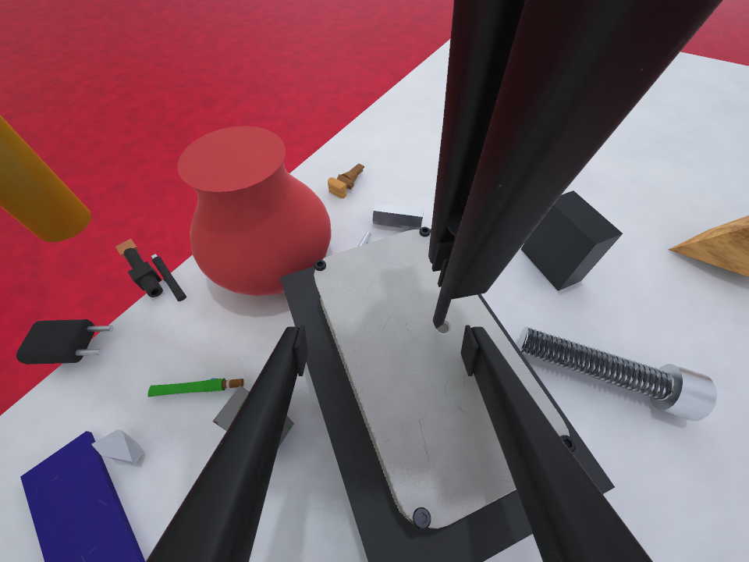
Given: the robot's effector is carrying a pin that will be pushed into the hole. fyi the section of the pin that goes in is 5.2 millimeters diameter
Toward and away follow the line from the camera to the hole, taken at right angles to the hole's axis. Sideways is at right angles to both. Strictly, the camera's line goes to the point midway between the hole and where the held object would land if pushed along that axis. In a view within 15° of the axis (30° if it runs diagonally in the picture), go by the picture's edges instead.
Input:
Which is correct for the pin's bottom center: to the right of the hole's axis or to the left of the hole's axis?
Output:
Left
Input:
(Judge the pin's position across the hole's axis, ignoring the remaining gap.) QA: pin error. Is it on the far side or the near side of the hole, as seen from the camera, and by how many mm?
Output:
Near side, 2.2 mm
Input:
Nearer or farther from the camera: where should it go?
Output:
farther
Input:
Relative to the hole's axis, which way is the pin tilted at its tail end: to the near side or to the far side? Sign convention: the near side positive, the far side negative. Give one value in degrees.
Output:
+1
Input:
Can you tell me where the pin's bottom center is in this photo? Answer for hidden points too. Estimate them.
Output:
(436, 328)
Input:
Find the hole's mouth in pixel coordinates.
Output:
(443, 327)
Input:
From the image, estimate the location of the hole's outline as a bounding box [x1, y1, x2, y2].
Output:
[437, 321, 448, 332]
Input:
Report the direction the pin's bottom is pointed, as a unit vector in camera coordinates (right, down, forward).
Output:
[0.03, 0.55, 0.84]
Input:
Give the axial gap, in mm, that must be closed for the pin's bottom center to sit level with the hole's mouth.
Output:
0.8 mm
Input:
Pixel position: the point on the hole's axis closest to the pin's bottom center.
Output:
(443, 326)
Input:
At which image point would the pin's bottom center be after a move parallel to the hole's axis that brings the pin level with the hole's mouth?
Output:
(436, 328)
